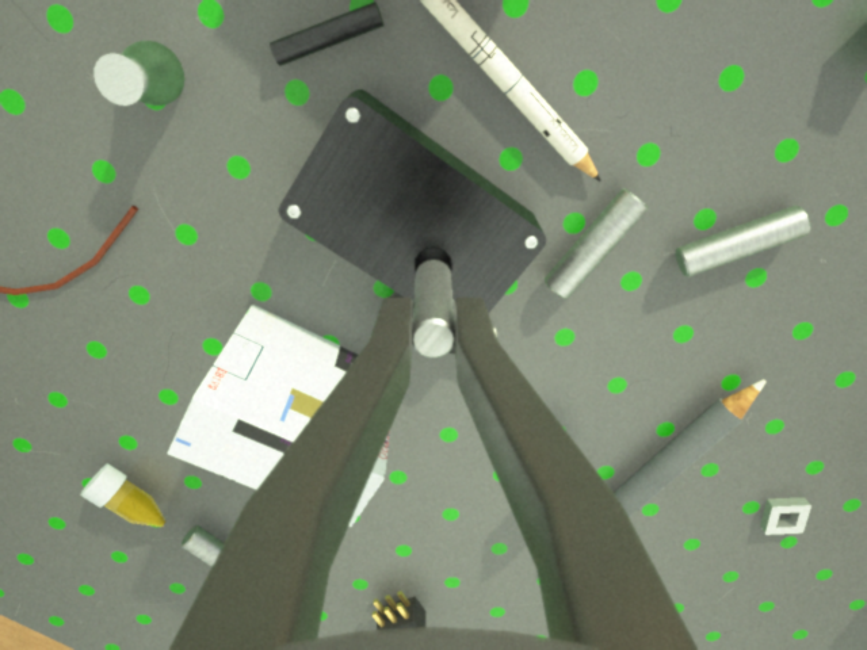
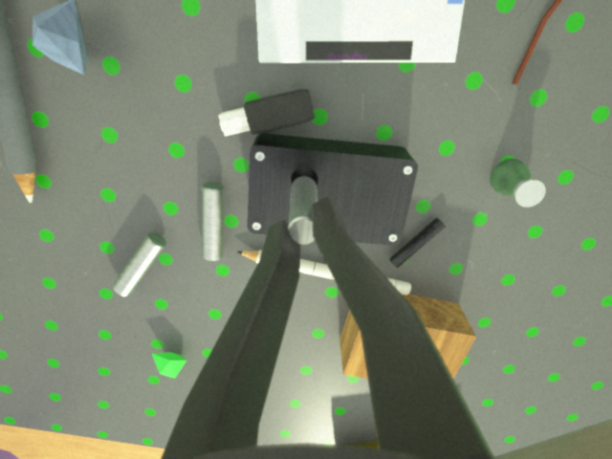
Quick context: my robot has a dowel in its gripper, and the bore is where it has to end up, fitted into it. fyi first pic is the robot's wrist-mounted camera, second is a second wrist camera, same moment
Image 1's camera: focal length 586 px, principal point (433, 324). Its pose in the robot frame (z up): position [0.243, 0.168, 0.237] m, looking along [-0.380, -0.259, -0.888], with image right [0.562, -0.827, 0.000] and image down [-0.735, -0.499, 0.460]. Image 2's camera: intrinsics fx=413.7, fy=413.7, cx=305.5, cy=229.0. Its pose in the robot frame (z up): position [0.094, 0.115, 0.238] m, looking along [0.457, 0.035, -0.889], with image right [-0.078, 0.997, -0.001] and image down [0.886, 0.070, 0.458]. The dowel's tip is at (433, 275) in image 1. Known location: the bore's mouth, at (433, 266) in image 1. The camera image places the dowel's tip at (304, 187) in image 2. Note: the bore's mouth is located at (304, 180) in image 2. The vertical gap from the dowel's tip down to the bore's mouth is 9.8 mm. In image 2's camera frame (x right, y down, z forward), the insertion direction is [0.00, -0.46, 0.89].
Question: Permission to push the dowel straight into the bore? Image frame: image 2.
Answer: Yes. It's lined up and straight, so guide it straight in.
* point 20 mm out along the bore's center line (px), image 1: (433, 287)
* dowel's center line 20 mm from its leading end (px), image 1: (433, 298)
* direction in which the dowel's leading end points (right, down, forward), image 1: [0.00, -0.46, 0.89]
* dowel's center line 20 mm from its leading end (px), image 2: (303, 203)
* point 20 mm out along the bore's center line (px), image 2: (304, 195)
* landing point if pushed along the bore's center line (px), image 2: (304, 181)
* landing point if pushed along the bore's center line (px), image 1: (433, 266)
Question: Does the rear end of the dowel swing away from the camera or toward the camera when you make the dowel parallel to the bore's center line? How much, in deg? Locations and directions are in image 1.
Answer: 0°
